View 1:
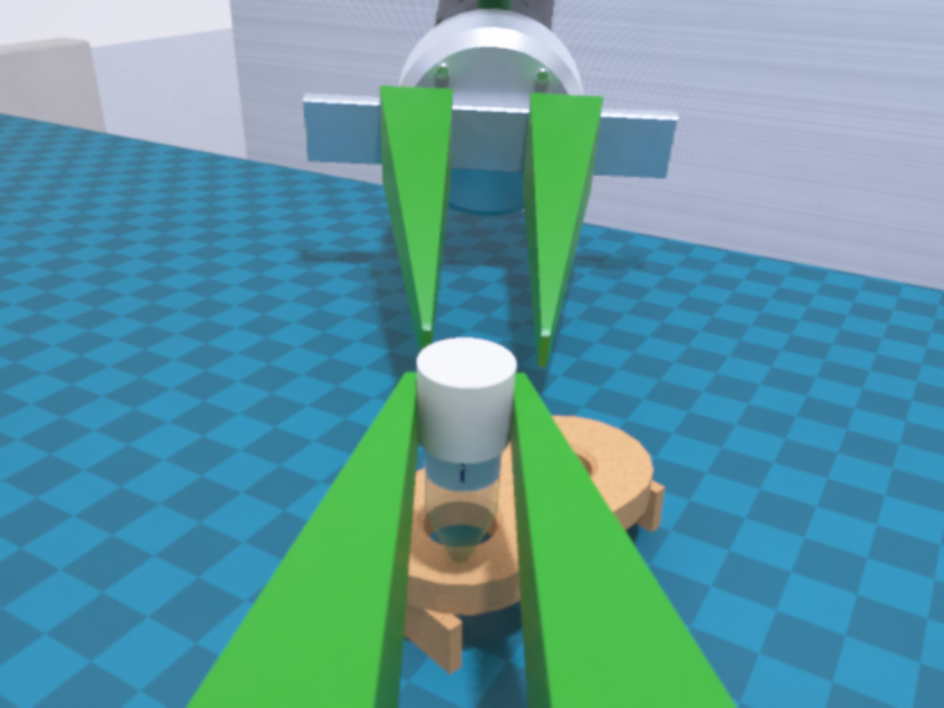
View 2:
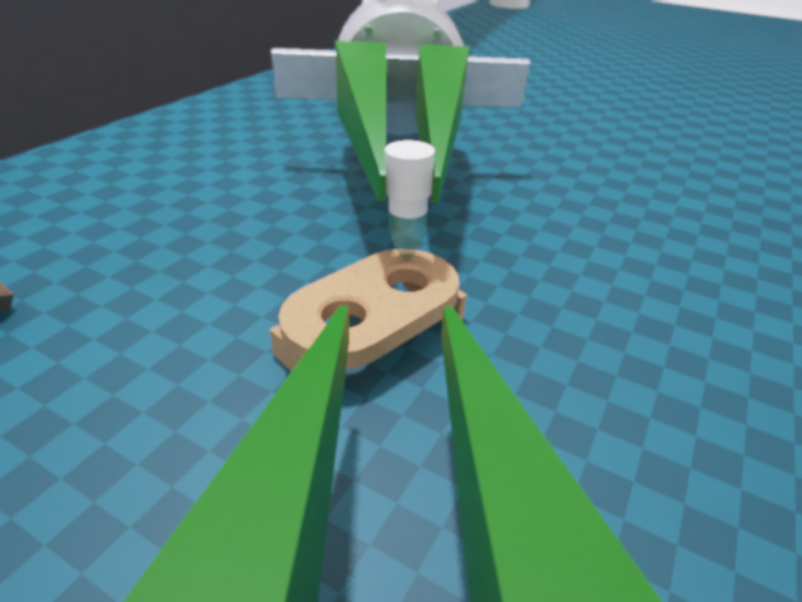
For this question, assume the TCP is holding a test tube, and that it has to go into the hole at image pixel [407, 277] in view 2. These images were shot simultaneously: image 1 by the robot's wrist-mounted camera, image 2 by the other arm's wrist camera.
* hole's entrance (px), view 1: (460, 518)
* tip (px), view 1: (459, 556)
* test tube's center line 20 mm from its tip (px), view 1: (462, 472)
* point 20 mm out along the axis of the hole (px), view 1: (460, 435)
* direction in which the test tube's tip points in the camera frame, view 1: [-0.04, 0.87, 0.50]
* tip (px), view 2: (406, 259)
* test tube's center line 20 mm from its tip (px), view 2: (408, 211)
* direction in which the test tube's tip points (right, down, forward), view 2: [-0.02, 0.81, 0.58]
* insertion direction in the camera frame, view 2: [-0.05, 0.79, 0.61]
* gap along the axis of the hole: 0.2 mm
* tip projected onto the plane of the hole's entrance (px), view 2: (406, 259)
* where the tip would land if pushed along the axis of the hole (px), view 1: (459, 557)
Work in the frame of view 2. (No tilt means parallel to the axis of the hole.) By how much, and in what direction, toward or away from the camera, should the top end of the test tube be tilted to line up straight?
2° toward the camera
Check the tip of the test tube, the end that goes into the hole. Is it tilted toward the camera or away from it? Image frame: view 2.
Toward the camera
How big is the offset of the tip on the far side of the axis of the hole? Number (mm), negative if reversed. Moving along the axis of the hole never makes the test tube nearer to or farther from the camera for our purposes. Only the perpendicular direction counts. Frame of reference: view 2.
+11.8
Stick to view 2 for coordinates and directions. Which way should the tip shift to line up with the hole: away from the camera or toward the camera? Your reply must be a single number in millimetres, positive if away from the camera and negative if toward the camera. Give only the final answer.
-11.8
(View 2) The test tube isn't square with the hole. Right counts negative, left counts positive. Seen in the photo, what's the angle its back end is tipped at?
2°
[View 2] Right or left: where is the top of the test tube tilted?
left
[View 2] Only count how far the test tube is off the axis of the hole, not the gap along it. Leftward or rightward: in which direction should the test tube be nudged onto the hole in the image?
Rightward
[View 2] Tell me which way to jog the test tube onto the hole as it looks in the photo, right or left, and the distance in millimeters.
Right, 0.7 millimeters
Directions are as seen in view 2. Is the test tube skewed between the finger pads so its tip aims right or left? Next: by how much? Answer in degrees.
1° right
